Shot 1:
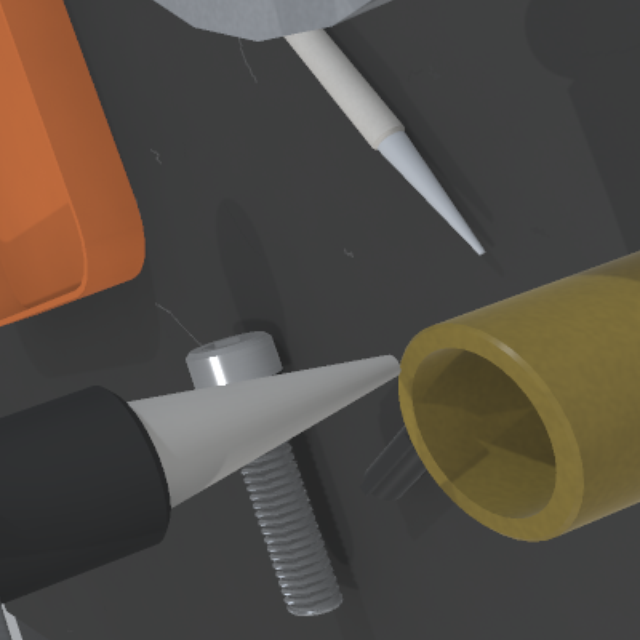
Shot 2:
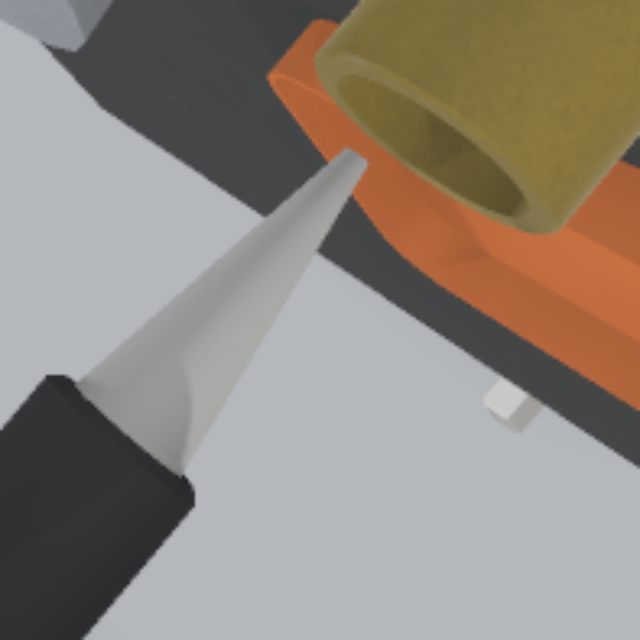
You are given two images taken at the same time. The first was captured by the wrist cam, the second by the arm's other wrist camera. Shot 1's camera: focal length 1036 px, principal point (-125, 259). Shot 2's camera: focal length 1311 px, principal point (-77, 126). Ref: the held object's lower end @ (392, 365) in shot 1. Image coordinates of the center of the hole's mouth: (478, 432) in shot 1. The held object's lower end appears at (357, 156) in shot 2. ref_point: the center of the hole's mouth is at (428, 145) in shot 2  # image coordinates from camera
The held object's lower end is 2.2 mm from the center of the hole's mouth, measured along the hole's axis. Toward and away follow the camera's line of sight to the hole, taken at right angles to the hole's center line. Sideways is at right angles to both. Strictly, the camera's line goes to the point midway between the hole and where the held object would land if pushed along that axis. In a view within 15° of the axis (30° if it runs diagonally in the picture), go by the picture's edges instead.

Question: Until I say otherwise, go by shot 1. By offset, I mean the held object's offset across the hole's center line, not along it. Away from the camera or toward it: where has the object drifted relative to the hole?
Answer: Away from it
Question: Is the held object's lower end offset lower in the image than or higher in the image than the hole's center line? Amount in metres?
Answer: 0.0090 m higher
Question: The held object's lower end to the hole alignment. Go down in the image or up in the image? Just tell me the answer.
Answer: down
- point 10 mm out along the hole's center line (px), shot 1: (393, 465)
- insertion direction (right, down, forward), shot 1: [0.94, -0.29, 0.19]
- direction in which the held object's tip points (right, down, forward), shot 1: [0.94, -0.29, 0.19]
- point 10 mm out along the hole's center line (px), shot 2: (346, 243)
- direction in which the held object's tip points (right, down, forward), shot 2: [0.64, -0.76, 0.02]
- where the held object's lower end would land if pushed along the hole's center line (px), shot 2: (373, 137)
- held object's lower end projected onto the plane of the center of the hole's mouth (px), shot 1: (409, 359)
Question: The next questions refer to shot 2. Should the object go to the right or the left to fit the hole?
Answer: It should go to the right.
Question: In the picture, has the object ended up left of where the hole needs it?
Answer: Yes
